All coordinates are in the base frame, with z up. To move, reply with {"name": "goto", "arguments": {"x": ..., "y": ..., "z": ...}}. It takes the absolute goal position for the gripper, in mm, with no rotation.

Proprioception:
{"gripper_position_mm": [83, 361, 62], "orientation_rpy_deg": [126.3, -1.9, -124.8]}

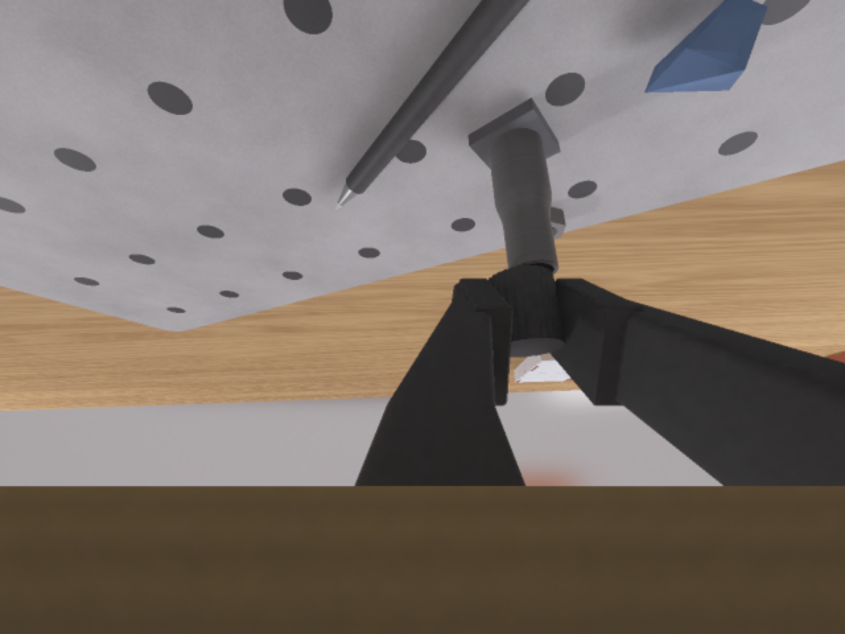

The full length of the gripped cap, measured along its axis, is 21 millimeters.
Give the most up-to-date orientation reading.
[126.3, -1.9, -124.8]
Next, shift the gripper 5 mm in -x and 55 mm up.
{"name": "goto", "arguments": {"x": 78, "y": 361, "z": 117}}
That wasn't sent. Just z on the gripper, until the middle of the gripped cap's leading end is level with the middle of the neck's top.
{"name": "goto", "arguments": {"x": 83, "y": 361, "z": 60}}
